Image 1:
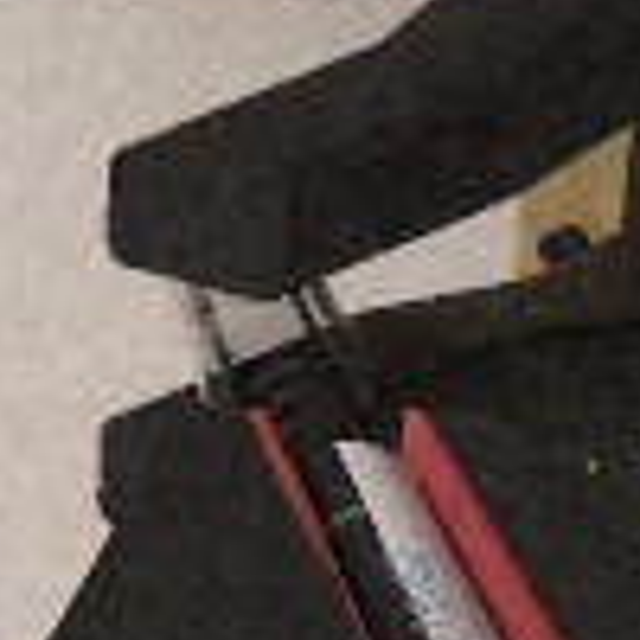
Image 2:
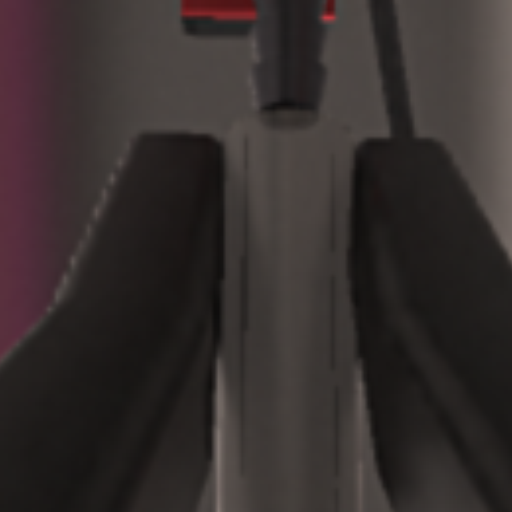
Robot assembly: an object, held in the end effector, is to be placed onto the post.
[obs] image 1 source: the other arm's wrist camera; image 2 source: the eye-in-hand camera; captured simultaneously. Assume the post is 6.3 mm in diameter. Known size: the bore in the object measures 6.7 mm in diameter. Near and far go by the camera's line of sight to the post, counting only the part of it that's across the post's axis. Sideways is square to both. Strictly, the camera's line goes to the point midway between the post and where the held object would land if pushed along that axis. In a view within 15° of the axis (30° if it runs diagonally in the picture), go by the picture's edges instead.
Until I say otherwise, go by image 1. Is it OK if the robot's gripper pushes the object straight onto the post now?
Yes. It's lined up and straight, so slide it straight on.
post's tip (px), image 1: [292, 396]
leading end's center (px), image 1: [286, 384]
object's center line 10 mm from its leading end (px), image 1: [260, 328]
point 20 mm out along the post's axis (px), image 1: [243, 290]
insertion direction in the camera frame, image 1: [0.00, 0.33, -0.94]
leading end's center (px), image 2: [288, 138]
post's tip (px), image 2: [288, 116]
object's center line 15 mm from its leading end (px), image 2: [288, 321]
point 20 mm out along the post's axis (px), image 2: [287, 360]
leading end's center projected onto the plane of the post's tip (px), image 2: [288, 116]
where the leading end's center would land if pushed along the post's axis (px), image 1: [292, 396]
